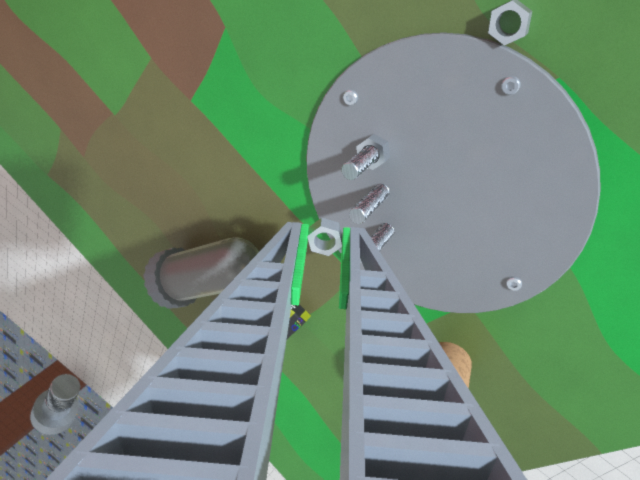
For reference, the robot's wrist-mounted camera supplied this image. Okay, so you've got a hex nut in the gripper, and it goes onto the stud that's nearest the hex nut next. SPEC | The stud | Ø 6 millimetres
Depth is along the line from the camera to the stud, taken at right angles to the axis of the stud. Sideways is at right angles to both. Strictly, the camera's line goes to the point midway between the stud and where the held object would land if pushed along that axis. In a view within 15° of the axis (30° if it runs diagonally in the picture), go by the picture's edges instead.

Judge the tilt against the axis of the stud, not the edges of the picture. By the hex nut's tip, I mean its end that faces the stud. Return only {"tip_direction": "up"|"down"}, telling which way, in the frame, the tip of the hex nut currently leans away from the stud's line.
{"tip_direction": "up"}

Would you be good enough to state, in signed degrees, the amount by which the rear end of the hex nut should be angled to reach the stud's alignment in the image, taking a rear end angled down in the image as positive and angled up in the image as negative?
-22°

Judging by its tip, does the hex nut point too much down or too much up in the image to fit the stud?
up

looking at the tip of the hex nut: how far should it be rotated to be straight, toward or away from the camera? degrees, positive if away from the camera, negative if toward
-13°

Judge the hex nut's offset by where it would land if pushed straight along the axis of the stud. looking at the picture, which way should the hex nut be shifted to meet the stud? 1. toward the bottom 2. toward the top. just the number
1

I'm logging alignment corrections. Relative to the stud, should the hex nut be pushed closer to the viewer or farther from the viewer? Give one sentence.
It should be pushed closer to the viewer.

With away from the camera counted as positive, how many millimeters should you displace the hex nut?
-2.8 mm
